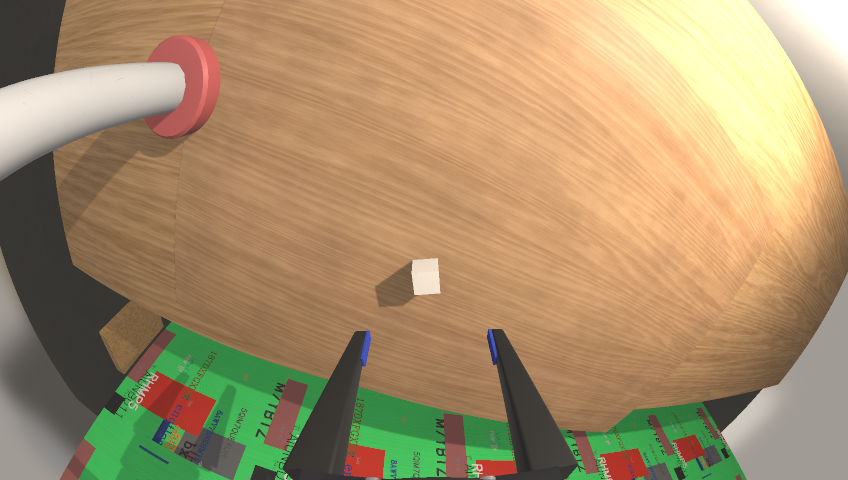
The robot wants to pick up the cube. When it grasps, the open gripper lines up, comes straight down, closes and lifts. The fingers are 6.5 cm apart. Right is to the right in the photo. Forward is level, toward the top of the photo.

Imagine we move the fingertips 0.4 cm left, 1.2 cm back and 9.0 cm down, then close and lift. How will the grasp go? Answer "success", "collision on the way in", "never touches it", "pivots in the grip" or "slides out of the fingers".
success

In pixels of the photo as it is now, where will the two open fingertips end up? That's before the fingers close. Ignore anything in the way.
(383, 270) and (462, 269)

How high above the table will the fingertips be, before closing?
0.9 cm

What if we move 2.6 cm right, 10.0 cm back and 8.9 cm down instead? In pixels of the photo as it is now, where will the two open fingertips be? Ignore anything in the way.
(420, 348) and (486, 346)

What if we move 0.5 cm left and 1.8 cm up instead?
(355, 357) and (482, 356)

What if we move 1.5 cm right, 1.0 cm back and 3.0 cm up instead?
(393, 389) and (520, 384)

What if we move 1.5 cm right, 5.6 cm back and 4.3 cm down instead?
(405, 350) and (489, 348)

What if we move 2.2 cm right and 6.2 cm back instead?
(413, 399) and (507, 395)

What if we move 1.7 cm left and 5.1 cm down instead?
(357, 283) and (450, 283)

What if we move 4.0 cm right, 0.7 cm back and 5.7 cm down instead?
(438, 288) and (525, 285)
